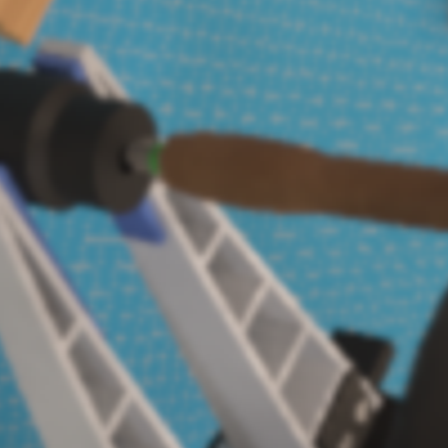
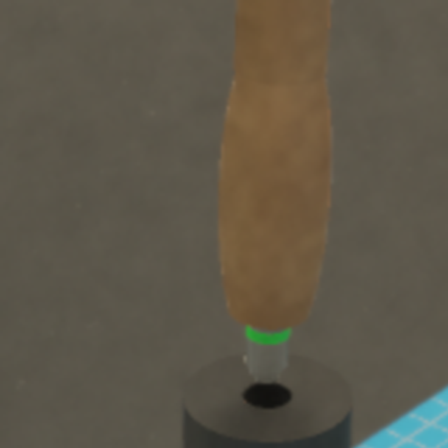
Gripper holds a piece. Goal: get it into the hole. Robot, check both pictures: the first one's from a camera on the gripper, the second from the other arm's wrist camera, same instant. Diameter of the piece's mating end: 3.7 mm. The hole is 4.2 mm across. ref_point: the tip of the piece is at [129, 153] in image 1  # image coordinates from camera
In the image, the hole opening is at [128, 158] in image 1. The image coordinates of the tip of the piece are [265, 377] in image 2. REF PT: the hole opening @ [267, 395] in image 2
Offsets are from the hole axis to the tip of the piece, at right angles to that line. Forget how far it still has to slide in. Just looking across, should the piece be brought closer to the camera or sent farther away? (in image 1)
farther away
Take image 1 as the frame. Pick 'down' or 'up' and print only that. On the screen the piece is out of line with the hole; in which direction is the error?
up
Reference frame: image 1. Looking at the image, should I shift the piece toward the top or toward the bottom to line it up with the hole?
Shift it toward the bottom of the image.
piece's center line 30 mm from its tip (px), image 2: [281, 52]
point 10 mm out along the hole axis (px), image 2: [269, 293]
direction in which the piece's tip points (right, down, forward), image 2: [-0.04, 0.89, 0.45]
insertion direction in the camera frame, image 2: [-0.02, 0.89, 0.46]
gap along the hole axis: 0.09 cm
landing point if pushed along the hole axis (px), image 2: [265, 386]
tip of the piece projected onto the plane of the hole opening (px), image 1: [123, 152]
